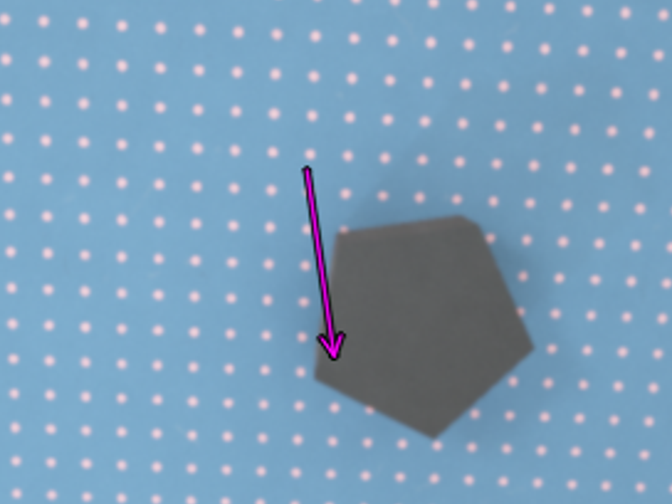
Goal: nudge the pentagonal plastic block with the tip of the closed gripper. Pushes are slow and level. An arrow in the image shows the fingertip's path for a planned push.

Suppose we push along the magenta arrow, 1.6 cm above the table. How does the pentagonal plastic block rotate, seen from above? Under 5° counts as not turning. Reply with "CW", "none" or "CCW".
CCW
